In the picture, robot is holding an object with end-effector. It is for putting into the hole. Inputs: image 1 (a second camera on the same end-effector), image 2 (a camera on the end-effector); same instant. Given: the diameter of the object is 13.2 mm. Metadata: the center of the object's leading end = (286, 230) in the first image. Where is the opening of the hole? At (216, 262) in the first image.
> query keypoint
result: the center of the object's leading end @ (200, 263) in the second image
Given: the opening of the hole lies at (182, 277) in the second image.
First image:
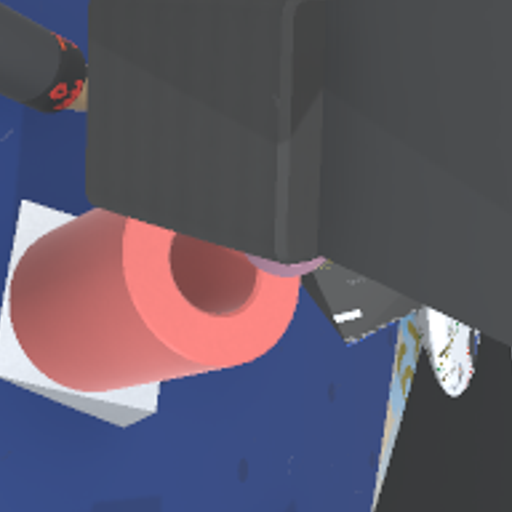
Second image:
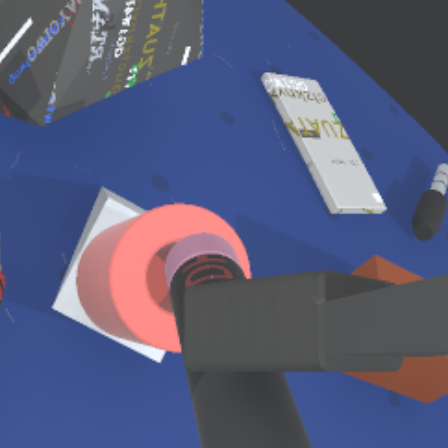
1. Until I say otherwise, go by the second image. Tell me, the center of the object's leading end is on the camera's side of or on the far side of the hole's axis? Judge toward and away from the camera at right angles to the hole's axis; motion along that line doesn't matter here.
camera's side
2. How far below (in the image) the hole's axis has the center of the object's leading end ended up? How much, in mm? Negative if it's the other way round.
-2
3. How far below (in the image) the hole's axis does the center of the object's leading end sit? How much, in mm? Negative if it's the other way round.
-2
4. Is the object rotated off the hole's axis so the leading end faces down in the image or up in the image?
up
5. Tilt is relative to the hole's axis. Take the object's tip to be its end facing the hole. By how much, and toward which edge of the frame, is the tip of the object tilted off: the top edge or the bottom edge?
28° toward the top edge
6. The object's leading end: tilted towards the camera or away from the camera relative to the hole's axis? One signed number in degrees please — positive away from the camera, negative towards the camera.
13
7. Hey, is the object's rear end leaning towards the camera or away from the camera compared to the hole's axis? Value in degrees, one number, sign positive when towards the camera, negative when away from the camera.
13
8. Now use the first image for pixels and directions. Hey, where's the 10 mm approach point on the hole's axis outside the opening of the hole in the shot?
(257, 247)
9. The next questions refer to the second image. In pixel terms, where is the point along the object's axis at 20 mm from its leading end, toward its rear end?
(218, 321)
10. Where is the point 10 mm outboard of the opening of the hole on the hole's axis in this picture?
(199, 276)
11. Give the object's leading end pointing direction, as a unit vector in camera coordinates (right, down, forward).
[-0.10, -0.57, 0.82]
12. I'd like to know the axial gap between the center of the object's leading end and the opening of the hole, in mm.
14
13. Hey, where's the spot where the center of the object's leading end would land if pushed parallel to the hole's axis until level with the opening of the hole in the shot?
(177, 266)
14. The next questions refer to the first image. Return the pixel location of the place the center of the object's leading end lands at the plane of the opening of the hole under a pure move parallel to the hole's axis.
(227, 252)
